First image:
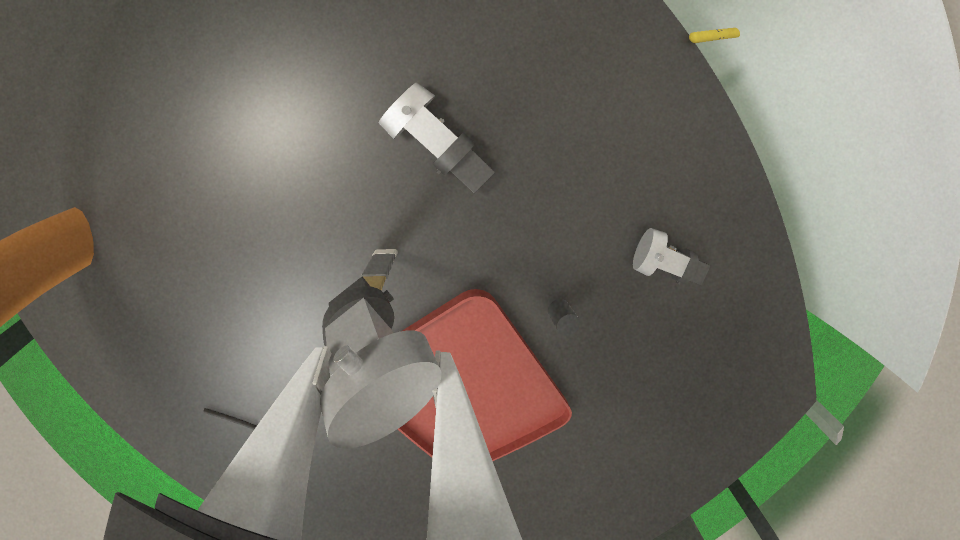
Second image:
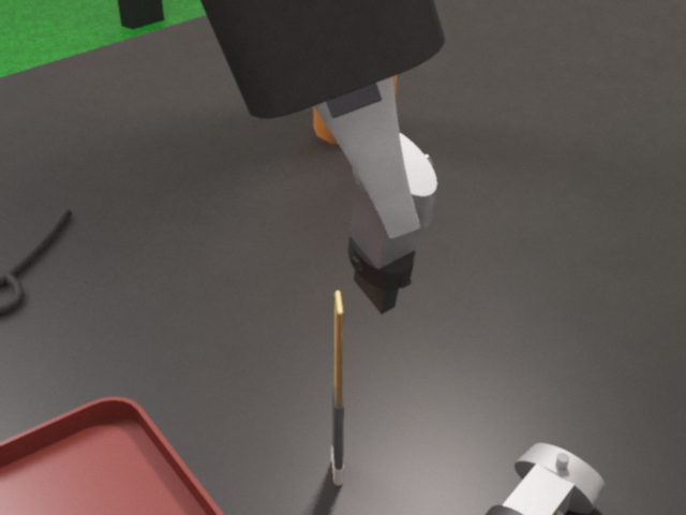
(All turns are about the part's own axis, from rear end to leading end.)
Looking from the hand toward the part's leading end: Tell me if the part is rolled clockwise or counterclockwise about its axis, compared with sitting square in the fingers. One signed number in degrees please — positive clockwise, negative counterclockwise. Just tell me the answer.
-31
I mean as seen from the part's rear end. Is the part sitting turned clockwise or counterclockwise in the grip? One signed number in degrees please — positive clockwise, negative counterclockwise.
-31
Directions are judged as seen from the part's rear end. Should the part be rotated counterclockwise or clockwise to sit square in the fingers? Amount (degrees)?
Clockwise, 31°
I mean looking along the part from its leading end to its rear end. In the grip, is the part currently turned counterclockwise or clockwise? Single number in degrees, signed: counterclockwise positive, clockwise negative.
-31
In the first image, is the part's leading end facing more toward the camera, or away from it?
Away
